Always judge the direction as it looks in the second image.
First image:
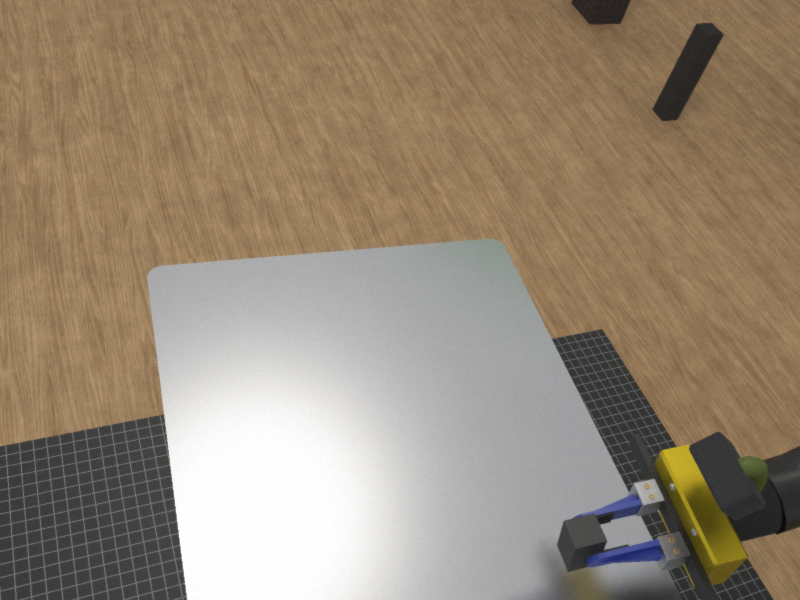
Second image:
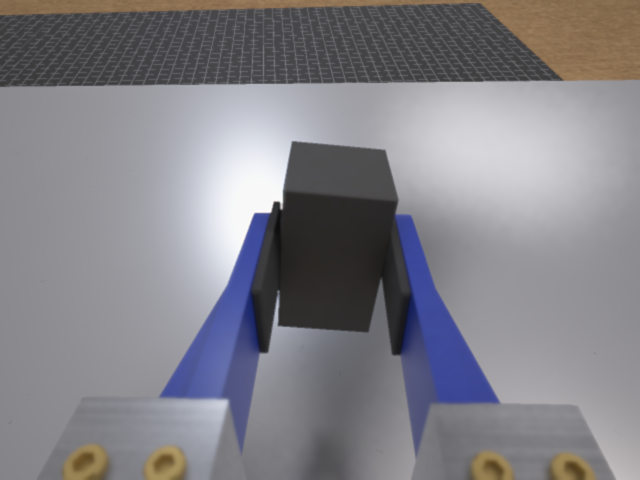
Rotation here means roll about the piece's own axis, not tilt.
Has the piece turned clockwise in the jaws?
yes
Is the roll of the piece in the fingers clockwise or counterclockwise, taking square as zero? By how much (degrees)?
clockwise, 5.1°
